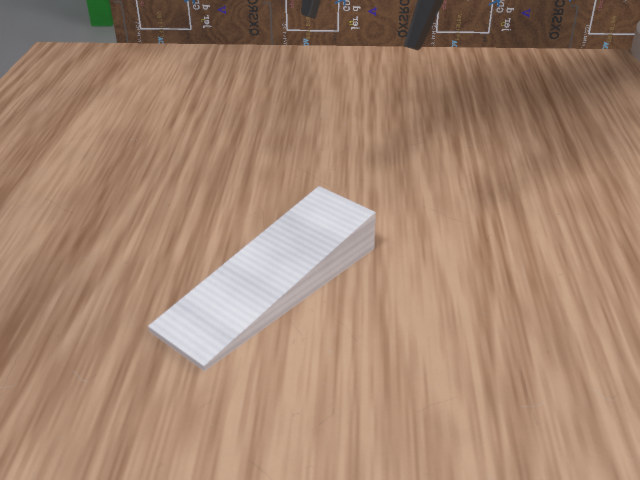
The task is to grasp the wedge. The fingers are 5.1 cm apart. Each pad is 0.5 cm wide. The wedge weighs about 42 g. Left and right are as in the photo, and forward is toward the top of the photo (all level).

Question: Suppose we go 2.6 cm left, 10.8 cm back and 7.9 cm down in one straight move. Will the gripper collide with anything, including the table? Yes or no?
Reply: No
